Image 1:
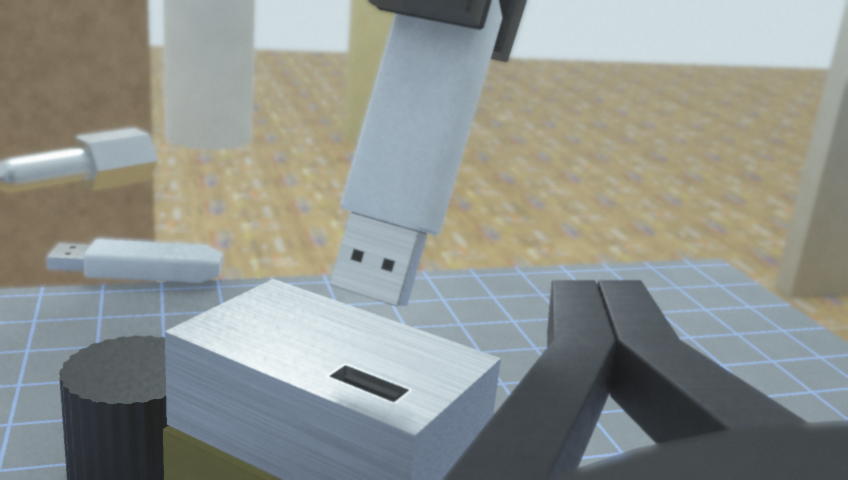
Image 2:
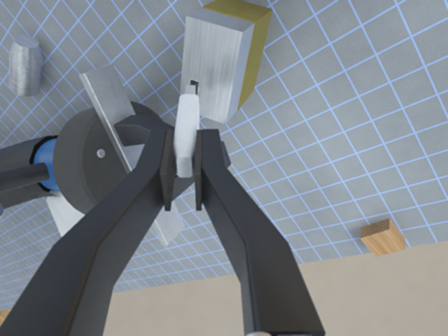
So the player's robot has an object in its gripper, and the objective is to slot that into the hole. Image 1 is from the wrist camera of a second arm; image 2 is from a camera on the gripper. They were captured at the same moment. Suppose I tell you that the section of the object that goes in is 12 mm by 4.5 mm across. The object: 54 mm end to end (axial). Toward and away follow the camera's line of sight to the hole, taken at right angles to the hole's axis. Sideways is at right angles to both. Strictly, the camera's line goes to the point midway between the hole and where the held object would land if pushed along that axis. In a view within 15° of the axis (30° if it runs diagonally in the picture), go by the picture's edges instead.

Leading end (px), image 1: (367, 296)
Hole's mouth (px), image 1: (368, 383)
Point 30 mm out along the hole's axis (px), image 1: (381, 200)
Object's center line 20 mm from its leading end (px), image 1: (403, 173)
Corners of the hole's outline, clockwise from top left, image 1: (327, 376), (345, 364), (410, 390), (394, 403)
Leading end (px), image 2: (190, 96)
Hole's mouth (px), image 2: (193, 91)
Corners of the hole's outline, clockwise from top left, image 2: (190, 79), (198, 81), (196, 103), (188, 100)
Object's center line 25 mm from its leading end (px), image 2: (188, 124)
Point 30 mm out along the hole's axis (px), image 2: (164, 116)
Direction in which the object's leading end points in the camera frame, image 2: [-0.03, -0.65, 0.76]
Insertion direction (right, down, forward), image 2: [0.37, -0.56, 0.74]
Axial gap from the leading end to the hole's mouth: 12.2 mm
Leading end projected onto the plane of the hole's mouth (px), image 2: (201, 86)
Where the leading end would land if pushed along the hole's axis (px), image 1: (363, 364)
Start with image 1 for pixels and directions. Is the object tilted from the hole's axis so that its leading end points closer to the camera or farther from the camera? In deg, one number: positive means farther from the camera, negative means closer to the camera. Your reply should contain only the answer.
-21
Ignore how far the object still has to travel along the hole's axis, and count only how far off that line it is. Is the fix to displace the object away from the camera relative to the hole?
No
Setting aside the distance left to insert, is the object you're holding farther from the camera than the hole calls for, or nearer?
Farther
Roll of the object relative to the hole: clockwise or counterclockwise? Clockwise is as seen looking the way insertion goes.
Counterclockwise
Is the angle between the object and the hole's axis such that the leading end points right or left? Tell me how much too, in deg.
12 degrees left
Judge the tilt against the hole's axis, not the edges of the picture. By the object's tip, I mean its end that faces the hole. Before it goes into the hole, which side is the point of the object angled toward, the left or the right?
It's angled toward the left.
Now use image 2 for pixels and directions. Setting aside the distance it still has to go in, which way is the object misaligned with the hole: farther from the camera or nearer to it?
Nearer
